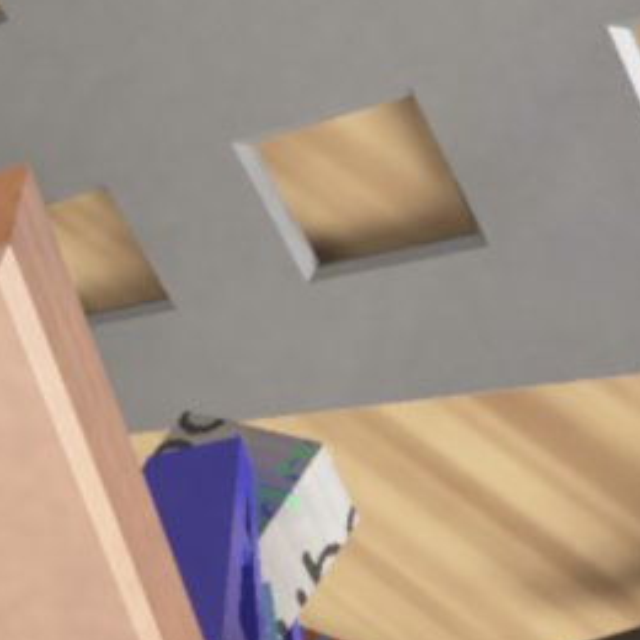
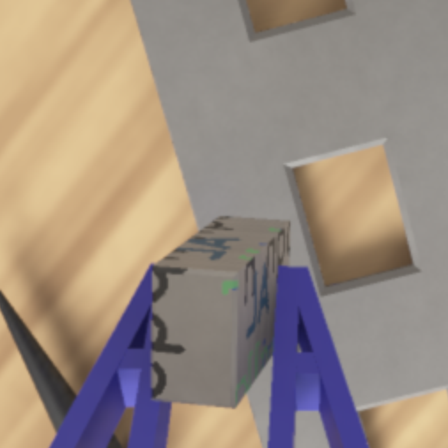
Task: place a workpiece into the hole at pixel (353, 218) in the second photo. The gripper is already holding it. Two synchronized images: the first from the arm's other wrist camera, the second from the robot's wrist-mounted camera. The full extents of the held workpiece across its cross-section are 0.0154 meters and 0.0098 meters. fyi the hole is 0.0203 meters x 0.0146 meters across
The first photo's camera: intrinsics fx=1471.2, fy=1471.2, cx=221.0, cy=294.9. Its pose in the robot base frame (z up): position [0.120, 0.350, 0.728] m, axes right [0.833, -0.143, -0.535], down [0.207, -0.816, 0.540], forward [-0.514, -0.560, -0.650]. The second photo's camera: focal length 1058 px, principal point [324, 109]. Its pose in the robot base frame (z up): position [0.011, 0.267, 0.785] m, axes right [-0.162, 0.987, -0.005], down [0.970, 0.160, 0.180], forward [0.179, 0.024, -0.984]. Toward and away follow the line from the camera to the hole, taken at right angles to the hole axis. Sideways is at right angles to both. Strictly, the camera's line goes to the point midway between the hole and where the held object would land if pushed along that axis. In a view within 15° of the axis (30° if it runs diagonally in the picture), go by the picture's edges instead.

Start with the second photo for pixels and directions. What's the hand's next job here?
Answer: Swing the workpiece's rear end 11 degrees to the right and 3 degrees further from the camera, pivoting on its leading end. Roll it 16 degrees anticlockwise, as seen from its rear end. Move the workpiece 13.8 mm to the right and 1.8 mm nearer to the camera. Then guide it straight in.
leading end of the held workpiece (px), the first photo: [273, 460]
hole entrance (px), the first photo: [355, 192]
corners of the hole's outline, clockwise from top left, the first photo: [243, 148], [406, 100], [475, 238], [310, 272]
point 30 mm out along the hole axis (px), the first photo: [181, 373]
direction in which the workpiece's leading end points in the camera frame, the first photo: [0.53, -0.68, 0.51]
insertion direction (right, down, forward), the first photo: [0.53, -0.54, 0.65]
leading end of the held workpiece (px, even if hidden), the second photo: [254, 273]
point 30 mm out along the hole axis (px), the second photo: [358, 283]
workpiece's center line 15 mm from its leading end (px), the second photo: [224, 305]
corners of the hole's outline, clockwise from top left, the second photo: [291, 168], [383, 145], [414, 266], [325, 289]
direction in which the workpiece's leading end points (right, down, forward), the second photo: [0.18, -0.11, 0.98]
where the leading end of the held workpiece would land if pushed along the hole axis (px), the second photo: [265, 223]
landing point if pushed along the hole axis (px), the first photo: [395, 314]
